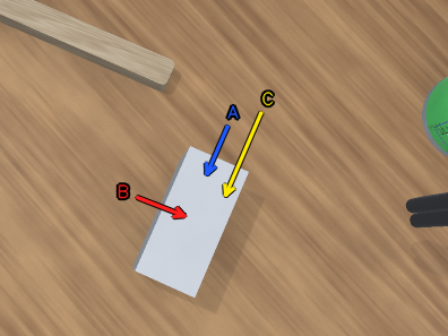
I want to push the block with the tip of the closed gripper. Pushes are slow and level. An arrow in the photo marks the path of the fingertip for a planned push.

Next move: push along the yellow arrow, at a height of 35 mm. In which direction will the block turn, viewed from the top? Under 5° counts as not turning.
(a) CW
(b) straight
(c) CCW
a
